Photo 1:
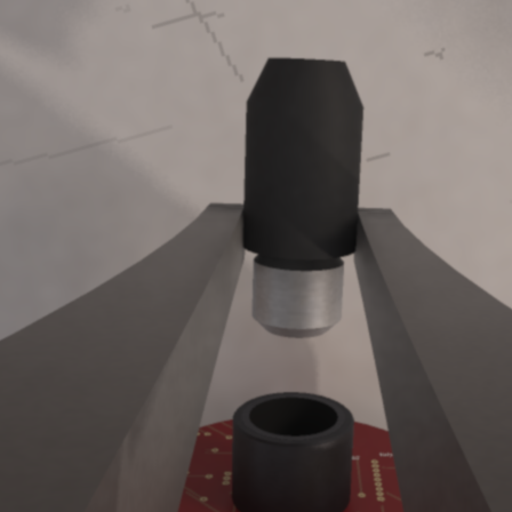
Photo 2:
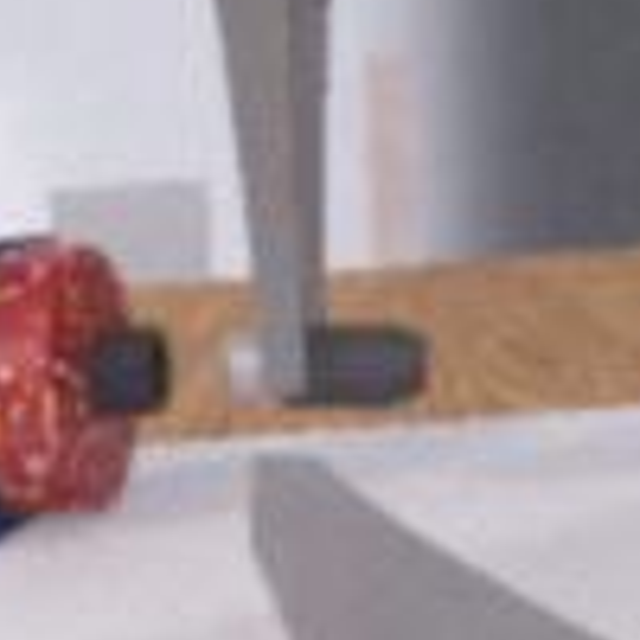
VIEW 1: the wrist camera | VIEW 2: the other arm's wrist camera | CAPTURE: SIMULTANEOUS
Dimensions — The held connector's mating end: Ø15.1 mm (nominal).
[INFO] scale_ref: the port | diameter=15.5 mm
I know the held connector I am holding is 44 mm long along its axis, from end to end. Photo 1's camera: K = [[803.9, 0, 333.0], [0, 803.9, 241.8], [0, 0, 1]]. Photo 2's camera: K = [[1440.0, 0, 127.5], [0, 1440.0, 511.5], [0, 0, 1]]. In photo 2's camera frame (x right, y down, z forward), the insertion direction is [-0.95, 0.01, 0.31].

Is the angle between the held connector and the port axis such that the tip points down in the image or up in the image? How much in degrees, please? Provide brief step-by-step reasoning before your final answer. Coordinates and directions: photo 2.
Tip at (227, 367)
30 mm back along its center line: (359, 366)
If it were straight, that would be at (359, 361)
The difference has a component of 4.7 px down in the image
At about 4.55 px/mm, that's 4.7 / 4.55 = 1.0 mm
Its tail end leans asin(1.0 / 30) = 2° that way, so its tip points up in the image
Answer: 2° up
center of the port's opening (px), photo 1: (293, 416)
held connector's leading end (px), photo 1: (296, 328)
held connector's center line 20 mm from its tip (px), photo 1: (300, 211)
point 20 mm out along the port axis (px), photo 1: (296, 306)
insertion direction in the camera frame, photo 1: [-0.04, 0.97, 0.23]
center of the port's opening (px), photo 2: (160, 369)
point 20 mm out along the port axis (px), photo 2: (244, 366)
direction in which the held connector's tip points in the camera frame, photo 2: [-0.95, -0.02, 0.32]
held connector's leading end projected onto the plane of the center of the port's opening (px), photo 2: (160, 370)
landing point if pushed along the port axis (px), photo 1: (293, 415)
